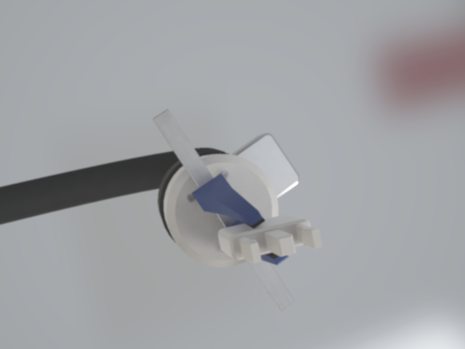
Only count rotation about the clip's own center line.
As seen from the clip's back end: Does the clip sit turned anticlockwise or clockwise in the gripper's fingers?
Anticlockwise

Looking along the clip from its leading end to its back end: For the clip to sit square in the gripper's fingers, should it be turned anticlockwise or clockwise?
Anticlockwise

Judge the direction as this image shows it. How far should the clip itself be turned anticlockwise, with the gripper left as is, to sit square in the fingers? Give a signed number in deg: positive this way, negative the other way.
23
